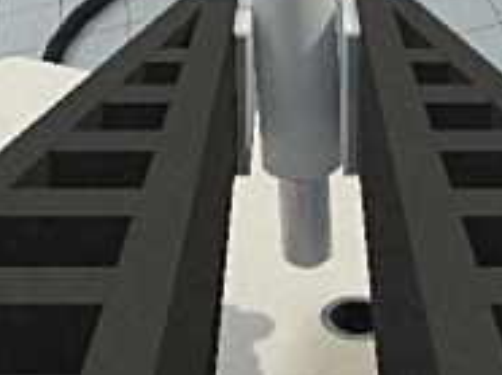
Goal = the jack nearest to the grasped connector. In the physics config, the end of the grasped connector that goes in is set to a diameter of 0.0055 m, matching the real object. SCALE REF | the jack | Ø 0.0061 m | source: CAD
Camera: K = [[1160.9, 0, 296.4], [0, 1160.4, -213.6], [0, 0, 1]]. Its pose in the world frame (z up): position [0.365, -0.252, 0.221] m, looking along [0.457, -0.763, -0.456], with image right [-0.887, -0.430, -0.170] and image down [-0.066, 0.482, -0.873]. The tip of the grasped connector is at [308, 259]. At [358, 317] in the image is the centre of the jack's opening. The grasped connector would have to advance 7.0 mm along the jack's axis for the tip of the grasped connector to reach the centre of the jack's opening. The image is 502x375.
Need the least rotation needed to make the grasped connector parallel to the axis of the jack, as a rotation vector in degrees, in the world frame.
[1, -3, -1]
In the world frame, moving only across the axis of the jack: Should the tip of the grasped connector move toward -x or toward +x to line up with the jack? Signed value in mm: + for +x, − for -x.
-4.6
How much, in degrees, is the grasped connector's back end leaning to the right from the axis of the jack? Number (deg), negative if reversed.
-3.2
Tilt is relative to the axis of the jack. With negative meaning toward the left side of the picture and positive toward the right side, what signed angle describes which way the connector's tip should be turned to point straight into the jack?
-3.2°
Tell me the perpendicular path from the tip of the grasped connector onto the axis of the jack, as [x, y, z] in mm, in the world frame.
[-4.6, -2.7, -1.1]
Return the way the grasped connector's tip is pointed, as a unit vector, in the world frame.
[-0.05, 0.35, -0.94]
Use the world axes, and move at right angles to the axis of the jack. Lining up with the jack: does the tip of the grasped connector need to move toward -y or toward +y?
-y
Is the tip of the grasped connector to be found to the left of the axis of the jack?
yes
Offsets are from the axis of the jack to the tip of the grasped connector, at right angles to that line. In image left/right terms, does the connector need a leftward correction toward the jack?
No
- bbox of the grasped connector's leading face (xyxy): [290, 249, 326, 269]
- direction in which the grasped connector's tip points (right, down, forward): [0.06, 0.99, 0.14]
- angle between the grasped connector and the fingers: 90.1°
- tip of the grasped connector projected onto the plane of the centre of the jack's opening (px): [307, 320]
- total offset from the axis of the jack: 5.4 mm
